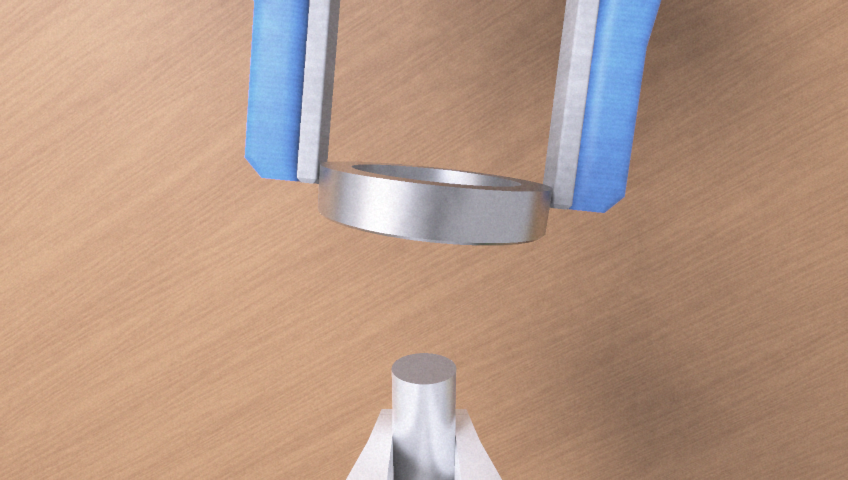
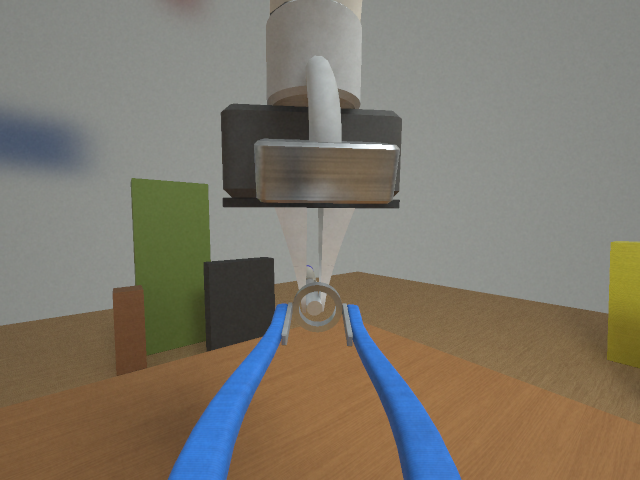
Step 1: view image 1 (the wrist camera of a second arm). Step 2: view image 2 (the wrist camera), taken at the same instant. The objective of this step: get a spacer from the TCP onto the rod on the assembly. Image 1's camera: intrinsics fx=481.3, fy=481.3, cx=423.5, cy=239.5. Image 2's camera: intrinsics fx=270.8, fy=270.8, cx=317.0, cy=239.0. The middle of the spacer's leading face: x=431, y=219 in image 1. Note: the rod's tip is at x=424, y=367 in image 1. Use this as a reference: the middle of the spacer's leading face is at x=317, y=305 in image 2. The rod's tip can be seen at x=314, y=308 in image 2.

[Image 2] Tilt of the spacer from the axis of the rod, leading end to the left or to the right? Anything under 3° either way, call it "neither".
Right
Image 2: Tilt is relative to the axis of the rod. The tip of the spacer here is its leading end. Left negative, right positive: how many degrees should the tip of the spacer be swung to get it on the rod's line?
-6°
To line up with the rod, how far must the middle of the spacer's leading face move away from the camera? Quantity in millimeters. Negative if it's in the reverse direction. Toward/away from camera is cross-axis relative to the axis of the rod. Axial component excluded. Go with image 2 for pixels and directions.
12.5
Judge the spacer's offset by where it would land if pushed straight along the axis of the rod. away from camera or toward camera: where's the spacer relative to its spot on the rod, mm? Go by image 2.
toward camera, 12.5 mm
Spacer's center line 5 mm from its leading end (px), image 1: x=436, y=175
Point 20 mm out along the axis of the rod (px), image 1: x=424, y=238
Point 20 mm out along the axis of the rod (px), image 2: x=317, y=322
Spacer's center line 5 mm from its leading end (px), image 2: x=317, y=309
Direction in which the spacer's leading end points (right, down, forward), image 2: [0.00, -0.17, 0.99]
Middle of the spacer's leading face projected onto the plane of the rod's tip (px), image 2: x=313, y=288
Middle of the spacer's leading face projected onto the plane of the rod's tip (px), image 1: x=430, y=416
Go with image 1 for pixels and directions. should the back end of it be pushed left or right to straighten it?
left
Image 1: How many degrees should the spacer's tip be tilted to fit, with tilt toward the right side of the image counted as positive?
6°
